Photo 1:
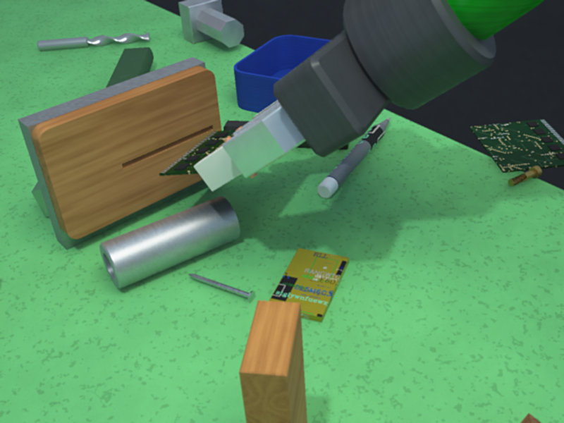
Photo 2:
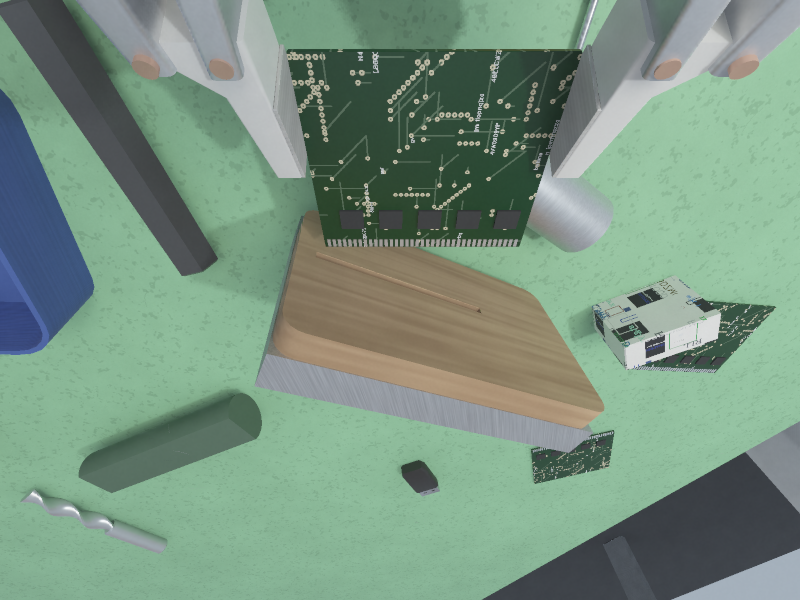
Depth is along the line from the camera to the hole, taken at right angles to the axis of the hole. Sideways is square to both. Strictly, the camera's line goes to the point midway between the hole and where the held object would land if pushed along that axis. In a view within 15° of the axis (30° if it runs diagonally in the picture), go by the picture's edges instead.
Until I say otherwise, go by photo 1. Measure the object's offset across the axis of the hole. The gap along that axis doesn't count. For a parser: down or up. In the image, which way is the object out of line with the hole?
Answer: up

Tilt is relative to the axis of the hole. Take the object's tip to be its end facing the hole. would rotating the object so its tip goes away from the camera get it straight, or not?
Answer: yes

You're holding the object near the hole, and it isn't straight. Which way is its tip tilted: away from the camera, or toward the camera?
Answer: toward

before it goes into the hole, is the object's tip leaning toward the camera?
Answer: yes

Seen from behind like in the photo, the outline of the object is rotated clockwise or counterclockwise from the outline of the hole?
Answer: clockwise

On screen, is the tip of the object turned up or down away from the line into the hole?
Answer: down
